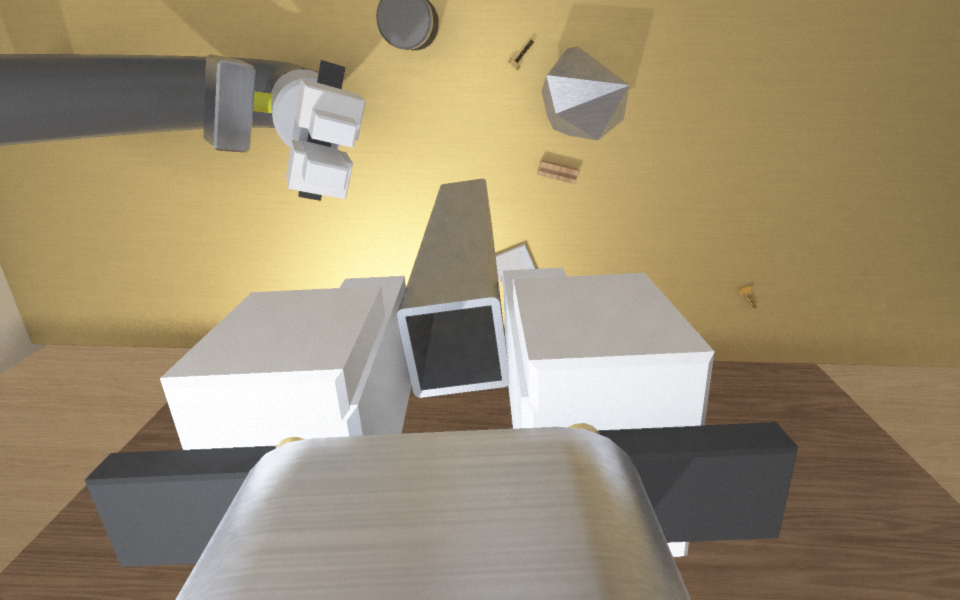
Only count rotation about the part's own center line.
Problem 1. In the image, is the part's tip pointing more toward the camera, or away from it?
away

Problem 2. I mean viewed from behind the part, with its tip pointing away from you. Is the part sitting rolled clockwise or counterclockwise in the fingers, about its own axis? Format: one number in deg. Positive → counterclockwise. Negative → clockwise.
5.1
